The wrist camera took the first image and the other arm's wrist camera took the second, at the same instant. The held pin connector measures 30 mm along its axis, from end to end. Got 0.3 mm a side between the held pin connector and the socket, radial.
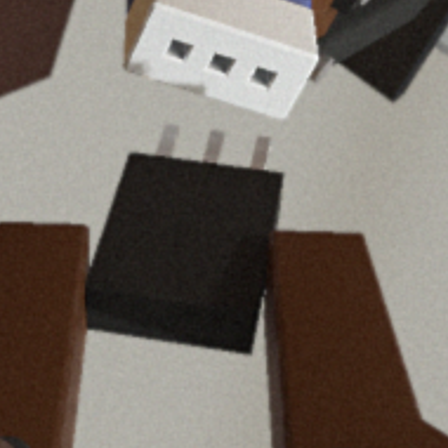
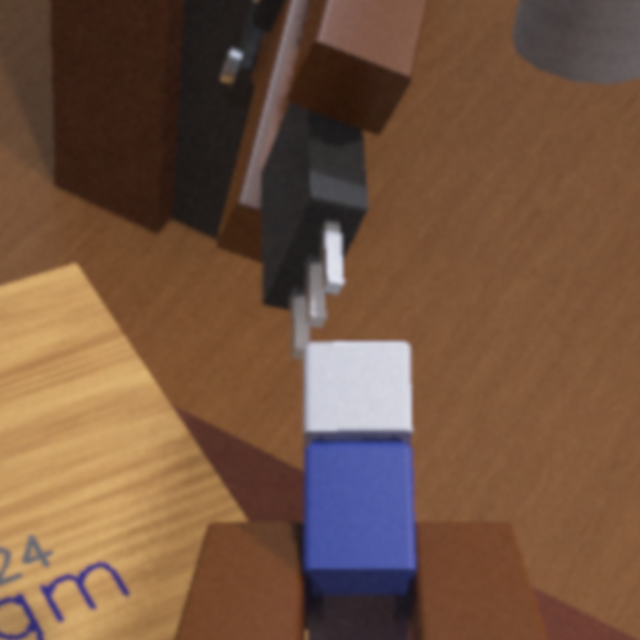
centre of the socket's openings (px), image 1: [220, 64]
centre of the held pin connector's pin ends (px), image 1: [217, 135]
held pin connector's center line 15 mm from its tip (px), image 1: [194, 222]
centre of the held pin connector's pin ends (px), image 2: [316, 321]
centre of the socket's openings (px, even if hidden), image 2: [355, 393]
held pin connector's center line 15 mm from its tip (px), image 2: [312, 216]
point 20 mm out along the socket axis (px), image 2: [353, 225]
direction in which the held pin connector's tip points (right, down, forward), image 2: [0.00, 0.83, -0.55]
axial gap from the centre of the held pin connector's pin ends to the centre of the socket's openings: 7.6 mm
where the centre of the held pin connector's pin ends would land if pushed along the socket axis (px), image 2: [316, 387]
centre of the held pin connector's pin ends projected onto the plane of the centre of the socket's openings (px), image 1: [216, 94]
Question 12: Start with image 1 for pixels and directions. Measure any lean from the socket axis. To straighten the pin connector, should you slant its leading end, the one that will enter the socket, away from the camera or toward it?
toward
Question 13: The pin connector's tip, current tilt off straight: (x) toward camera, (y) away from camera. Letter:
y
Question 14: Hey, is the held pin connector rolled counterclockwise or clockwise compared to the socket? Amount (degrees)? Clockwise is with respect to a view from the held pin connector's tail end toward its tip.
20 degrees counterclockwise
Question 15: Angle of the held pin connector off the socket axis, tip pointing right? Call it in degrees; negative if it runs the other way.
10
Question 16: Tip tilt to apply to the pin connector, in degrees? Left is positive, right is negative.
+10°
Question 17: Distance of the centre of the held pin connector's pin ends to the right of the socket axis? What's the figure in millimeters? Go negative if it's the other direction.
-0.5
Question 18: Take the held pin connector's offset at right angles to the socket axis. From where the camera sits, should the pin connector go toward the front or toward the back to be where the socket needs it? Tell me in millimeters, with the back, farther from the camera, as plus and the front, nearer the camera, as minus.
-4.0 mm
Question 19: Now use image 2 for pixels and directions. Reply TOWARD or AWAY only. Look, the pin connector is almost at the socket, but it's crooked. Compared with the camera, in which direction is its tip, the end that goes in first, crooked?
TOWARD
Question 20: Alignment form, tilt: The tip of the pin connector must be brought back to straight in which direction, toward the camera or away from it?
The tip must be brought back 10° away from the camera.
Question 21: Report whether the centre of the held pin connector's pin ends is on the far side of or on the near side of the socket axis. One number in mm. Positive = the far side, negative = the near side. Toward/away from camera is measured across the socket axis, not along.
-1.2
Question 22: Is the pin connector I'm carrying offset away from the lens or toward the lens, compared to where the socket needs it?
It's offset toward the lens.
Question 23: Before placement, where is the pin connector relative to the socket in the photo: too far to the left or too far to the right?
It's too far to the left.
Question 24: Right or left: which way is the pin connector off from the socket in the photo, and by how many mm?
Left, 3.9 mm
